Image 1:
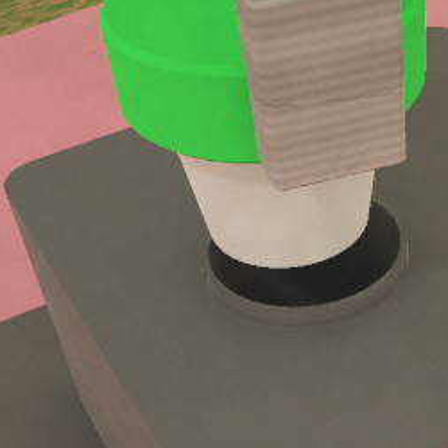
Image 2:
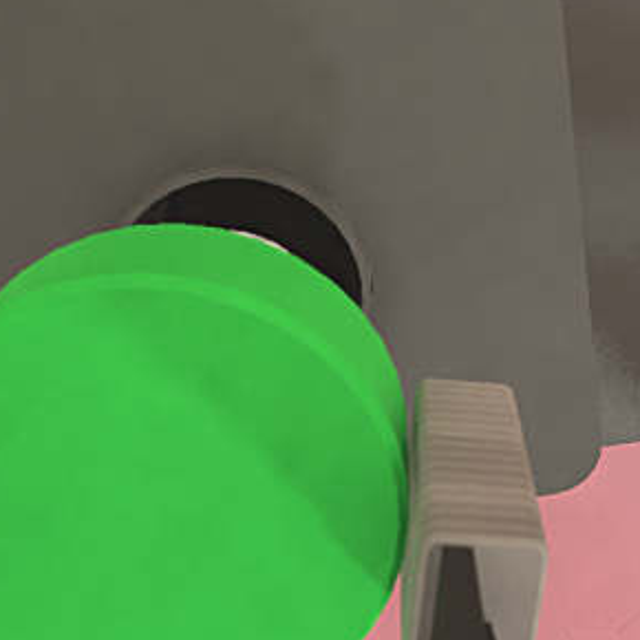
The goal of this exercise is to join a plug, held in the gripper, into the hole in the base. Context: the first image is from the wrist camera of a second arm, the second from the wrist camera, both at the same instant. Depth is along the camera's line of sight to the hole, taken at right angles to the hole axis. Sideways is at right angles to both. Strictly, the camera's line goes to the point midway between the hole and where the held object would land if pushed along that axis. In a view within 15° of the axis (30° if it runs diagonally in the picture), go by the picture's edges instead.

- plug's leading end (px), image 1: [288, 217]
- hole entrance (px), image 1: [304, 242]
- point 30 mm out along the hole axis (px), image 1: [286, 90]
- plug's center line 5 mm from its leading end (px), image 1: [285, 193]
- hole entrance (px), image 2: [236, 298]
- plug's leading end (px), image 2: [224, 329]
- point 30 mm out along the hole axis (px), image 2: [190, 411]
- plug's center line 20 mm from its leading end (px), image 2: [193, 407]
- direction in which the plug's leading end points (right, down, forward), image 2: [-0.06, -0.23, 0.97]
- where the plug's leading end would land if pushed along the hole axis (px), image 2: [231, 311]
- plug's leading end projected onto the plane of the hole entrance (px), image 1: [292, 243]
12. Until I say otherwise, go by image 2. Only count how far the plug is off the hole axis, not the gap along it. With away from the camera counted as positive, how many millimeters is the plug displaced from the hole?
2.1 mm
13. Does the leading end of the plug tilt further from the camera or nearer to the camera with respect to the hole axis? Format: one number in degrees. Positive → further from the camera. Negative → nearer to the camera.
0
